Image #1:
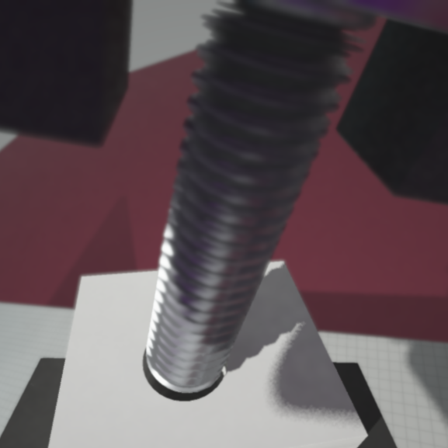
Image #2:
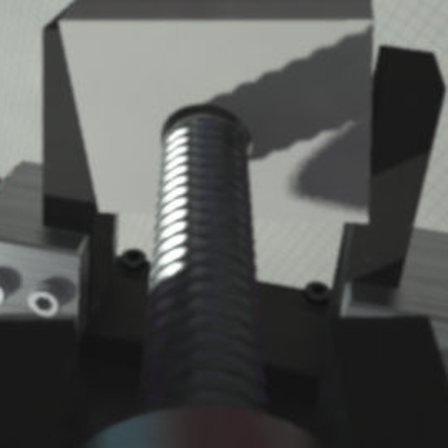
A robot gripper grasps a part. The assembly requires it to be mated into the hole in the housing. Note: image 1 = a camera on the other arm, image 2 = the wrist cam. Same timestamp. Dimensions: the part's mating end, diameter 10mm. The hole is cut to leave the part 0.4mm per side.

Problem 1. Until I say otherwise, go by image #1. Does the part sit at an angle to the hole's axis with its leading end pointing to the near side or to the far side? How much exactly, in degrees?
0°
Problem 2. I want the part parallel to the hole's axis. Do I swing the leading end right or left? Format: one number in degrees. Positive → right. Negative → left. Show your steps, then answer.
Leading end at (185, 355)
30 mm back along its center line: (255, 121)
If it were straight, that would be at (186, 114)
The difference has a component of 69.4 px right
At about 14.44 px/mm, that's 69.4 / 14.44 = 4.8 mm
Its back end leans asin(4.8 / 30) = 9° that way, so its leading end points left
So: 9
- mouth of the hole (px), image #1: (185, 358)
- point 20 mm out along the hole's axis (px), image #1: (186, 236)
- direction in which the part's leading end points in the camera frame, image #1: [-0.20, 0.77, 0.61]
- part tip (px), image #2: (204, 147)
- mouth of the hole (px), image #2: (206, 142)
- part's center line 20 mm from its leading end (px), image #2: (203, 287)
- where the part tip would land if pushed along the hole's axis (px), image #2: (205, 142)
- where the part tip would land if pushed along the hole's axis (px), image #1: (185, 358)
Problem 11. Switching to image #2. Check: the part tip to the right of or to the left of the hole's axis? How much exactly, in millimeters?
0.0 mm
